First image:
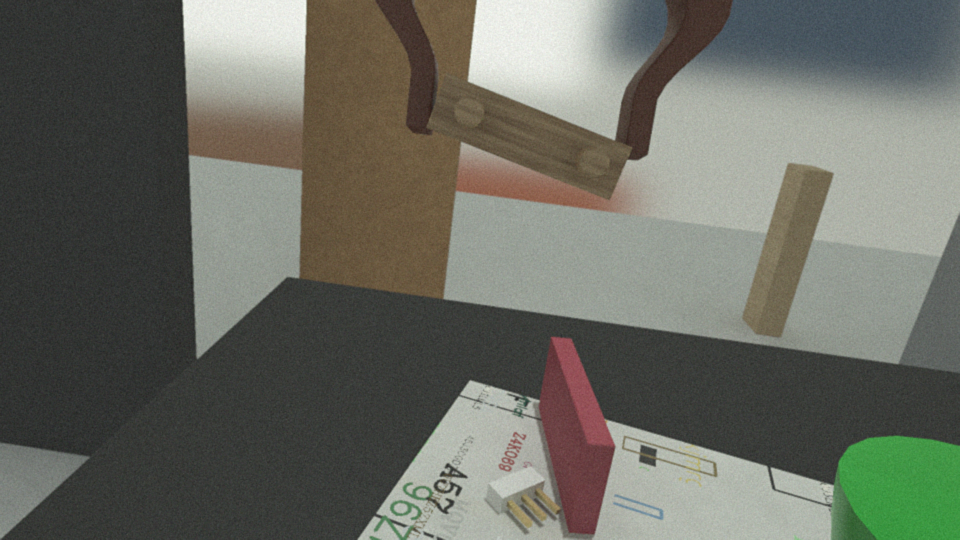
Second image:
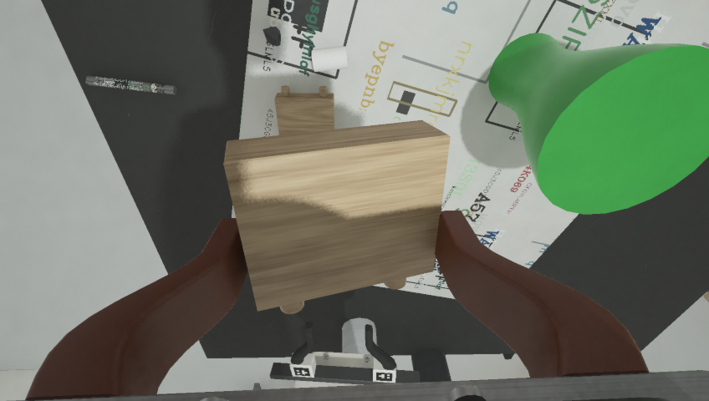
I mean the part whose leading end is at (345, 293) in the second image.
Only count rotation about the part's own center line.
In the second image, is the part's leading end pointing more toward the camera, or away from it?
Away
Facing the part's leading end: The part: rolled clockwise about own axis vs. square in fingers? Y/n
Yes
